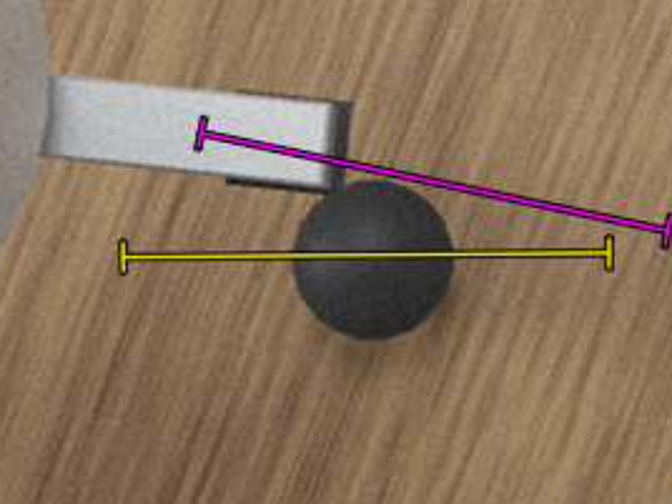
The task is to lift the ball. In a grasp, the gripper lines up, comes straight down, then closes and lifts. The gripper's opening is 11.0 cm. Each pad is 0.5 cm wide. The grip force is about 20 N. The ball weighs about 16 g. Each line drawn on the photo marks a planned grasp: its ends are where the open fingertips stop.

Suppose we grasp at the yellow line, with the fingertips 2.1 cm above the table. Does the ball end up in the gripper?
Yes.
